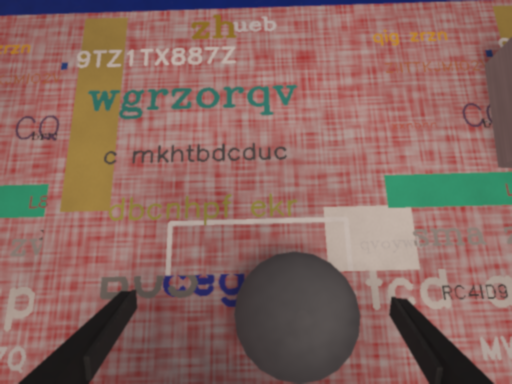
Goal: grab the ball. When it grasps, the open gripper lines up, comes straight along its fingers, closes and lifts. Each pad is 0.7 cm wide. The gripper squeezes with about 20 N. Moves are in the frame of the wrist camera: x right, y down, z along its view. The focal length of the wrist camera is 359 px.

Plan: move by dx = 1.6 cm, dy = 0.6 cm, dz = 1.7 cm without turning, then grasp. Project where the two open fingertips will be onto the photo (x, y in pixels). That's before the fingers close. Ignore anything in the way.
(192, 301) and (415, 307)

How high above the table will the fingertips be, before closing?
5.0 cm

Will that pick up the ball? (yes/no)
no
